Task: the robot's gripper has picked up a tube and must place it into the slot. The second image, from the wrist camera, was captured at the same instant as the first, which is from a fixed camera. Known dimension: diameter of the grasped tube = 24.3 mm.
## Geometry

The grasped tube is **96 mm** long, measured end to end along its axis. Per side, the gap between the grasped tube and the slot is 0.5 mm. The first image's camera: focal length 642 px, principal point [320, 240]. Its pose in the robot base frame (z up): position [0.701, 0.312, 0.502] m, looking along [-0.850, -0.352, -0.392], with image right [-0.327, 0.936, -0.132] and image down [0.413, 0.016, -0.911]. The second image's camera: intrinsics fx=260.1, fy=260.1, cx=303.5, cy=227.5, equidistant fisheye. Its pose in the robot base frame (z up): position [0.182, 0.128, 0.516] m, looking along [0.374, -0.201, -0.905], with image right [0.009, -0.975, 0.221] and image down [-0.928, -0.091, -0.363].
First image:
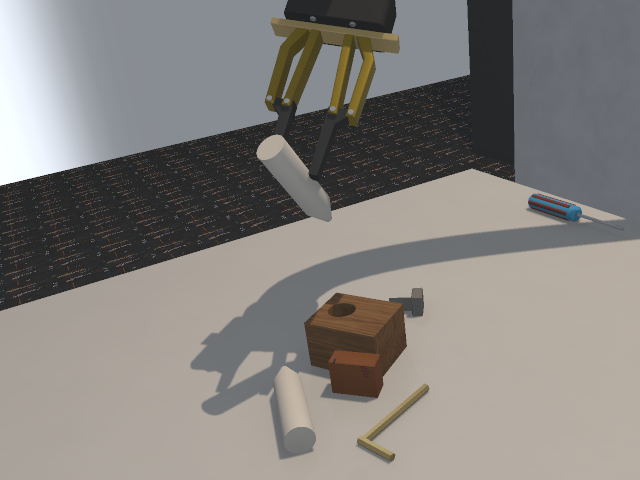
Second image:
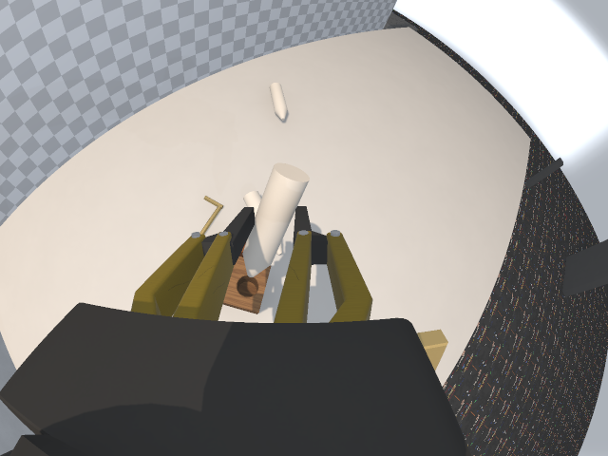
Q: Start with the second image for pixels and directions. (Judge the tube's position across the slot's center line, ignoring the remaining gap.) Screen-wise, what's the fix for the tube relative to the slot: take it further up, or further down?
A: Take it further up on the screen.
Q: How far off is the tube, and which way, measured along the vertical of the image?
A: 3.4 mm toward the bottom
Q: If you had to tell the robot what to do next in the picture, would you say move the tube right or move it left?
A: I'd say move it left.
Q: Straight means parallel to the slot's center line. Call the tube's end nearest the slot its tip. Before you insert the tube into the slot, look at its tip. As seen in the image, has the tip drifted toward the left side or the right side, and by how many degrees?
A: The left side, 11.7 degrees
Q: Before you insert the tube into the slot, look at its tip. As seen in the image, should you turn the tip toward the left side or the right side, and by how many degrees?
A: The right side, 11.7 degrees
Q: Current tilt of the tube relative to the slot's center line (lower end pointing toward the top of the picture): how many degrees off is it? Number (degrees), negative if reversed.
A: -31.7
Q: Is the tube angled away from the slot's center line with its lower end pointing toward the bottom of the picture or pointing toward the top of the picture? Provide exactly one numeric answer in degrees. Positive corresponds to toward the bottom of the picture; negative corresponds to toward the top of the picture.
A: 31.7
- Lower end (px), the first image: [328, 219]
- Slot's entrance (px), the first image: [341, 309]
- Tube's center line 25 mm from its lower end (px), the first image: [314, 202]
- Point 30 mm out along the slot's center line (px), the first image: [337, 279]
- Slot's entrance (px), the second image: [247, 286]
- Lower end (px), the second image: [250, 274]
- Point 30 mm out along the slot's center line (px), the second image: [248, 281]
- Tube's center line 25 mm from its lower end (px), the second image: [259, 253]
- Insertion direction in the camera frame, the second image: [-0.22, 0.36, 0.91]
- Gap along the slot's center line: 86.9 mm
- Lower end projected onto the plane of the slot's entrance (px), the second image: [248, 289]
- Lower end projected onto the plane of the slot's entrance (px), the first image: [340, 307]
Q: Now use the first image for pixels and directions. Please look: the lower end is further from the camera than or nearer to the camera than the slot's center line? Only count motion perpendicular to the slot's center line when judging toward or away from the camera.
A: Further
